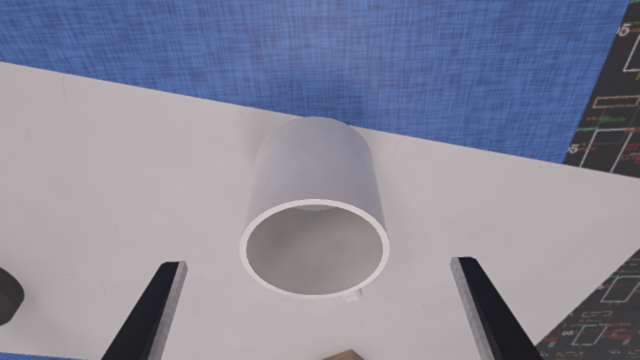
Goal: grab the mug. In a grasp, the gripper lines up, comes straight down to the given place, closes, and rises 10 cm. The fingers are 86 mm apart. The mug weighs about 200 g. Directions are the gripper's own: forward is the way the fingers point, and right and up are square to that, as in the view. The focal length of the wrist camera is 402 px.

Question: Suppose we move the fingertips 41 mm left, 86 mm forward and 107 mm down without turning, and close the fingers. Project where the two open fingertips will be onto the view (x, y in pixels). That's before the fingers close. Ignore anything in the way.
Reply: (192, 266) and (322, 264)

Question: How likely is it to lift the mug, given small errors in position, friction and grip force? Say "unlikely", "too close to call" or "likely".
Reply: unlikely
